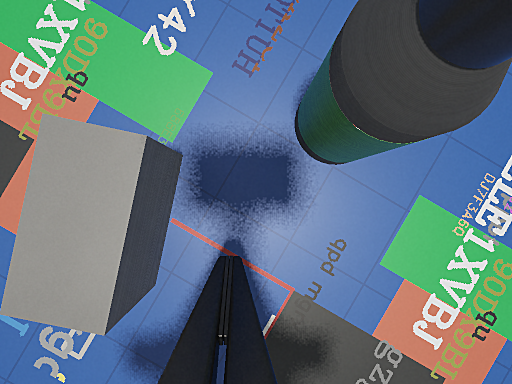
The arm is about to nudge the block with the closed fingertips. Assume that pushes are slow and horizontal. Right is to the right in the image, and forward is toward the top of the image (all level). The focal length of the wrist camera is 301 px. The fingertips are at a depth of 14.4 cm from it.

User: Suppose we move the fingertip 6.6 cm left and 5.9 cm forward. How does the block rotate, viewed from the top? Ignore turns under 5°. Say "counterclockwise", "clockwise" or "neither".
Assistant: counterclockwise

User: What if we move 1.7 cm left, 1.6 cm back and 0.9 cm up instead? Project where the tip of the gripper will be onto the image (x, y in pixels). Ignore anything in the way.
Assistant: [190, 299]

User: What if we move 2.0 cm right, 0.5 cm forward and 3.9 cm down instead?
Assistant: [267, 236]

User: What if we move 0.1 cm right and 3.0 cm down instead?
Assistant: [234, 247]

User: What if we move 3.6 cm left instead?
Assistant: [153, 259]

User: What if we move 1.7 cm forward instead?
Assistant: [229, 224]

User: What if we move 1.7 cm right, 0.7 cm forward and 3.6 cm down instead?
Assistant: [263, 233]
